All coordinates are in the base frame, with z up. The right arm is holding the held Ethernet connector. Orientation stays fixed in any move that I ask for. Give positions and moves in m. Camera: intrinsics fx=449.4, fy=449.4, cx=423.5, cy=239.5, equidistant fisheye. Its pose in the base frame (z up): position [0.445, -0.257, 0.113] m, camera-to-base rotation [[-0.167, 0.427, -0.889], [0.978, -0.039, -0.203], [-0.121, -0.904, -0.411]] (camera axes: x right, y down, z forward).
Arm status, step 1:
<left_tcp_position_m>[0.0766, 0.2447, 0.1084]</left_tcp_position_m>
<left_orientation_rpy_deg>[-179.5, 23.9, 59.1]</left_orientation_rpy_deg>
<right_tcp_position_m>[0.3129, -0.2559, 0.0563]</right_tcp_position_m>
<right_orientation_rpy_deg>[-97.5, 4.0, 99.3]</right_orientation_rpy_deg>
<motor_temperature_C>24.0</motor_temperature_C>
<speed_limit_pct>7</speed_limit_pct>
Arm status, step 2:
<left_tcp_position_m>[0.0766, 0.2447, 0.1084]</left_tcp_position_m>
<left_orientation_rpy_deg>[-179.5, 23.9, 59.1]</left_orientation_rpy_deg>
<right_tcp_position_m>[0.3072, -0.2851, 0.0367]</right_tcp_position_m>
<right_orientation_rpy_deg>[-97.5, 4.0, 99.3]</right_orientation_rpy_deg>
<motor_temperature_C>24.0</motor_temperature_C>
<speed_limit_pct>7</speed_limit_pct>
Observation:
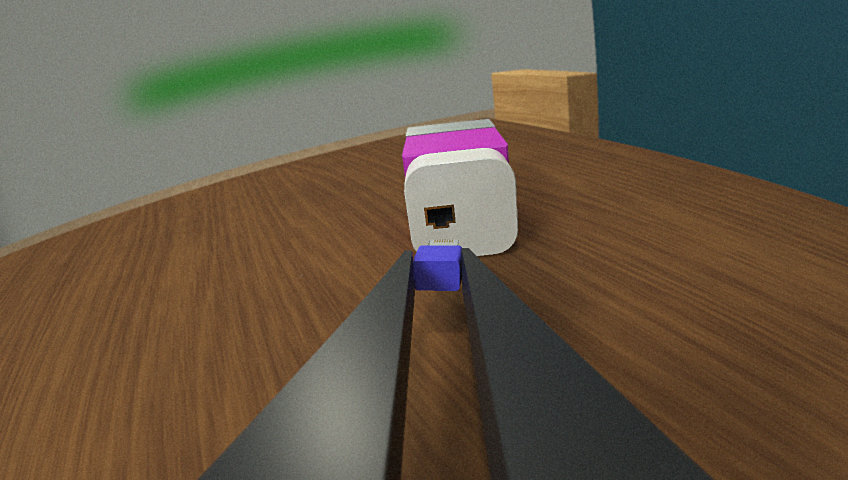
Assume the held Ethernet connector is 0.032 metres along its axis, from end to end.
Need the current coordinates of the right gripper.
[0.3072, -0.2851, 0.0367]
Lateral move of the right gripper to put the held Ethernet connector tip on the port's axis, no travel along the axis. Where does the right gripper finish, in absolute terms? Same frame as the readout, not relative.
[0.3074, -0.2861, 0.0369]
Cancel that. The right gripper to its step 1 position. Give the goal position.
[0.3129, -0.2559, 0.0563]
